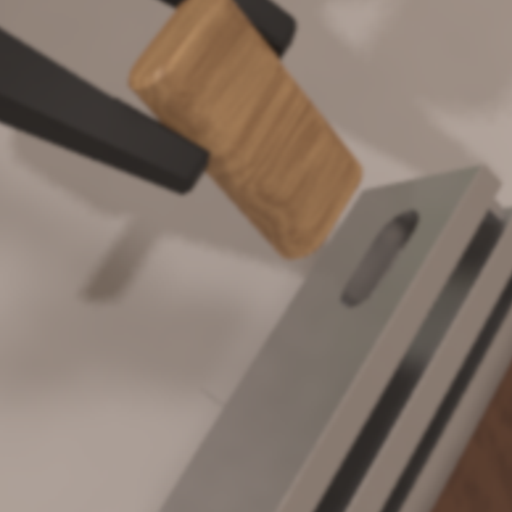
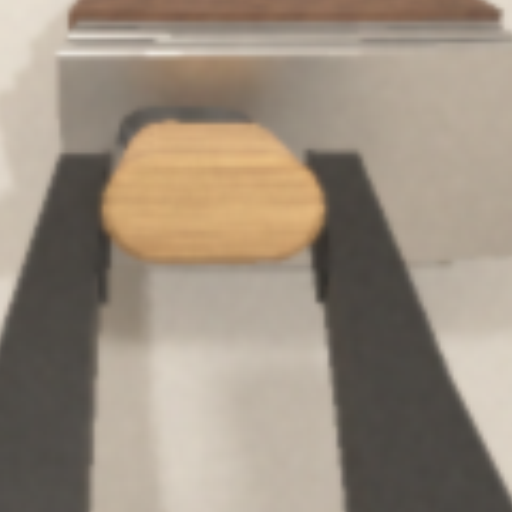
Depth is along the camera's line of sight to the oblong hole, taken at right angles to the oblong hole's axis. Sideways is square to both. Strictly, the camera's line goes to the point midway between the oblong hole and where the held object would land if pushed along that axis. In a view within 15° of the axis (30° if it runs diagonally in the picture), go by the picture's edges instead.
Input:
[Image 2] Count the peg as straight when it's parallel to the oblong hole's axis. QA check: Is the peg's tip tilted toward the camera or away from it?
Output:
The tip is tilted 12° away from the camera.
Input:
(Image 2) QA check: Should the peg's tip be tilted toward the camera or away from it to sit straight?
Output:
The tip should be tilted 12° toward the camera.
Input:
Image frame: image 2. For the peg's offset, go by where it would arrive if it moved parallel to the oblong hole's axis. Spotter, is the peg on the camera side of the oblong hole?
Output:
Yes
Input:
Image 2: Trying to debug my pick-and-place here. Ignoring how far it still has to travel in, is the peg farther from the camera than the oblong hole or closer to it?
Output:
Closer
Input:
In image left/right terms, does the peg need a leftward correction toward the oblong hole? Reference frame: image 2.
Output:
Yes
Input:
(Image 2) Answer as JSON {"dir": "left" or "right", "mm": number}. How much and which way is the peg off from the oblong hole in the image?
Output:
{"dir": "right", "mm": 3.3}
